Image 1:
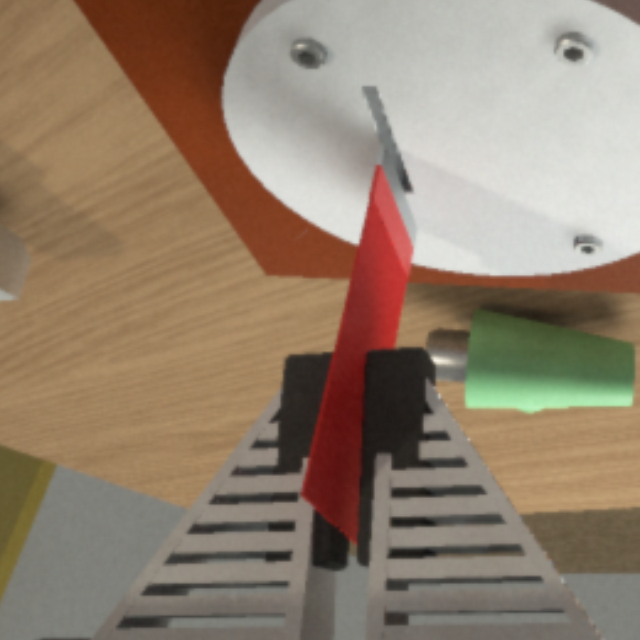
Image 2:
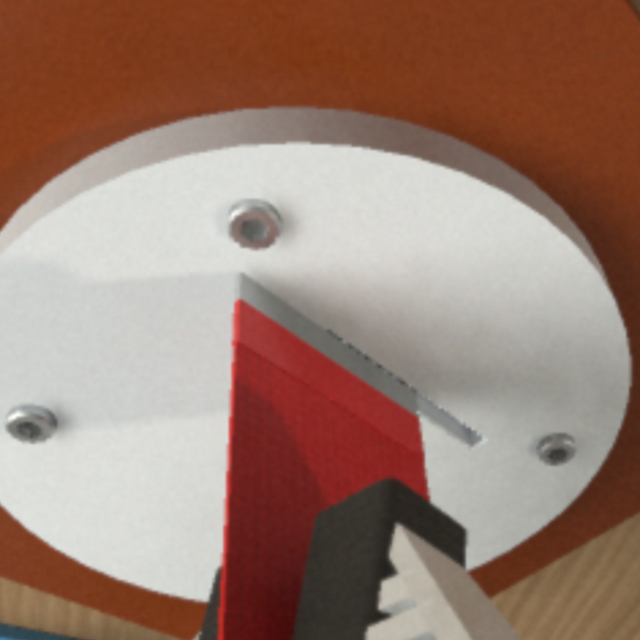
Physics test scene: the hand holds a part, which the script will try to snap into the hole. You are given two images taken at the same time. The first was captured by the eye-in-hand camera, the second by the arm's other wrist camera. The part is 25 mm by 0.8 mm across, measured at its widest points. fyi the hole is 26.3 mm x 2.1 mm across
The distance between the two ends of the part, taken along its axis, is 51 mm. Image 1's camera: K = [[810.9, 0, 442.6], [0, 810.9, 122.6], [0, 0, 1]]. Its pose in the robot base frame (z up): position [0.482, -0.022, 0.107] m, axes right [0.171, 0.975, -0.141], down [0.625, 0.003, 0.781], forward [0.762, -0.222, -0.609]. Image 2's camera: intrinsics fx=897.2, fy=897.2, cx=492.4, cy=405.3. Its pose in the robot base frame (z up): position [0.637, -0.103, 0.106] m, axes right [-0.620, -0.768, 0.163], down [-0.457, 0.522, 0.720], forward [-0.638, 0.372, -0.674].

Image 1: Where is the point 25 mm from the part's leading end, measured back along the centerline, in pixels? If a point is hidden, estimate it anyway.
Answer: (371, 330)
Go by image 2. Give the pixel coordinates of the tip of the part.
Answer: (333, 339)
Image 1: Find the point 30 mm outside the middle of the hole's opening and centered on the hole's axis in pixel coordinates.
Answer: (347, 325)
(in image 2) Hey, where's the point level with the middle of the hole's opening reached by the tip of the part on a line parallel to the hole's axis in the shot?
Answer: (332, 338)
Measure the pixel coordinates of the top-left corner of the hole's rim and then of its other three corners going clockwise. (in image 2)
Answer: (314, 342), (328, 331), (484, 440), (472, 448)
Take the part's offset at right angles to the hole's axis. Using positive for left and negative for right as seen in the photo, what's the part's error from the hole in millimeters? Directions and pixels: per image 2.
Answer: +7 mm
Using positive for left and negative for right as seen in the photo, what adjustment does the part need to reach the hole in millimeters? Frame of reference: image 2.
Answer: -7 mm
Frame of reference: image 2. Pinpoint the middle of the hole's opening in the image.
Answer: (406, 395)
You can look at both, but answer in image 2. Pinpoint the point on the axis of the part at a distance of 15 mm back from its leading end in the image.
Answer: (339, 445)
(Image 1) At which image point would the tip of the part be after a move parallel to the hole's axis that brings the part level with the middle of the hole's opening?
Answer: (400, 188)
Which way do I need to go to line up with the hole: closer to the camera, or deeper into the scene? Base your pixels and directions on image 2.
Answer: Deeper into the scene.
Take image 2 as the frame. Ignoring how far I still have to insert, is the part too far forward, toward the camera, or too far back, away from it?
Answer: It's too far forward.
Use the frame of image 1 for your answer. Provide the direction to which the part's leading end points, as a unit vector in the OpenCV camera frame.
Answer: [0.14, -0.78, 0.61]
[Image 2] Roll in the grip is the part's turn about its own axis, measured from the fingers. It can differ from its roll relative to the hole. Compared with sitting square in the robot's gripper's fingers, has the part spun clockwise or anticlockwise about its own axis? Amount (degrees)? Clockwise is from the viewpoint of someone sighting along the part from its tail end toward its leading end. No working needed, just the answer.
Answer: 0.4° clockwise
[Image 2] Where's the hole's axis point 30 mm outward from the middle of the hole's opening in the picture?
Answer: (438, 627)
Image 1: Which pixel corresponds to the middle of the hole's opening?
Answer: (388, 144)
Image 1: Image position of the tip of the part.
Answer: (400, 189)
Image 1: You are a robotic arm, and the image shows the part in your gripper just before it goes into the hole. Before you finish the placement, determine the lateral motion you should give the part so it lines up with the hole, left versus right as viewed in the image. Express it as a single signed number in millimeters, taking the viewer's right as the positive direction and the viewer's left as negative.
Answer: -3 mm
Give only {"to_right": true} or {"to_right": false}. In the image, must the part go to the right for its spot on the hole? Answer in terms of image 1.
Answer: {"to_right": false}
